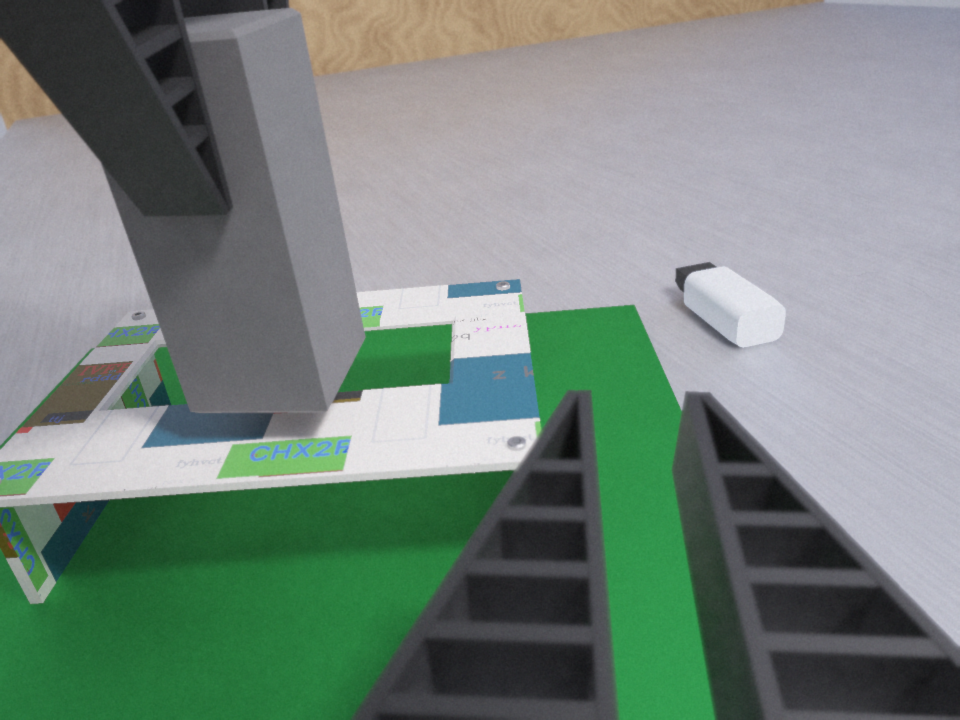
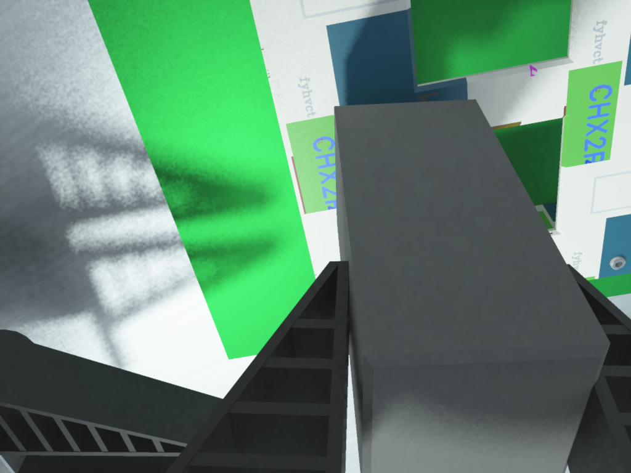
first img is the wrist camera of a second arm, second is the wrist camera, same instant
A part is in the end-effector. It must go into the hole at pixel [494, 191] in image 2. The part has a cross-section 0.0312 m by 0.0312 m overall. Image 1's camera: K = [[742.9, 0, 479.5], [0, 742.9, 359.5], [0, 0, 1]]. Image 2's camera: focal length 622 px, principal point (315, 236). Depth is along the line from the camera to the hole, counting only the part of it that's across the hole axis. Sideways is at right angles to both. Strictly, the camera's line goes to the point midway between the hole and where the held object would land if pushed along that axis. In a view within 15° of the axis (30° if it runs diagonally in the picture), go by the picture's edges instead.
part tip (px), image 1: (284, 376)
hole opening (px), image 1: (384, 352)
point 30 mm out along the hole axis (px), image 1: (366, 246)
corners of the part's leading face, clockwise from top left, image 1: (250, 346), (360, 344), (325, 412), (199, 412)
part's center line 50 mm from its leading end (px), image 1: (226, 163)
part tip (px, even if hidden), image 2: (401, 161)
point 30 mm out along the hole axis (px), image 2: (531, 263)
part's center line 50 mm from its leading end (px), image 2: (440, 307)
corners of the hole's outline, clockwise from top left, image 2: (422, 145), (566, 118), (557, 231), (431, 253)
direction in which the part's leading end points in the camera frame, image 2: [-0.03, -0.60, 0.80]
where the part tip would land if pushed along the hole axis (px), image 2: (395, 143)
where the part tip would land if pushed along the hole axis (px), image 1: (292, 408)

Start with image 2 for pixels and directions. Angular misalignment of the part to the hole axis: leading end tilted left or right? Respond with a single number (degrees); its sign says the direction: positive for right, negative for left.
1

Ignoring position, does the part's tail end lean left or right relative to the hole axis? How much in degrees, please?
left, 1°

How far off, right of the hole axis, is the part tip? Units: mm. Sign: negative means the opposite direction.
-17.9

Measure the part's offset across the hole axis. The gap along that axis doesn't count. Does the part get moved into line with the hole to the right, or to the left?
right

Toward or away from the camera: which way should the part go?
Away from the camera

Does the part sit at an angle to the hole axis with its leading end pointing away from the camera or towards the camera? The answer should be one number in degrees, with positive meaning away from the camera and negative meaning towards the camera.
1

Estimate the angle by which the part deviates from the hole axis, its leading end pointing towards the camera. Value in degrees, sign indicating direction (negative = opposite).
-1

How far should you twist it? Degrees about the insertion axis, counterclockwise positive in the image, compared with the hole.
+8

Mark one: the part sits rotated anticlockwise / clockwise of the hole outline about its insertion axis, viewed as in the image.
clockwise

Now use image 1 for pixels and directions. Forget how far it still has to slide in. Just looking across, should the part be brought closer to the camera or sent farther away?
farther away

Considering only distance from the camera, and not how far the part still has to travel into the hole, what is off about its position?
It is too close to the camera

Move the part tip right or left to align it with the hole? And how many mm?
right, 25.1 mm

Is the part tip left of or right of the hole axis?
left
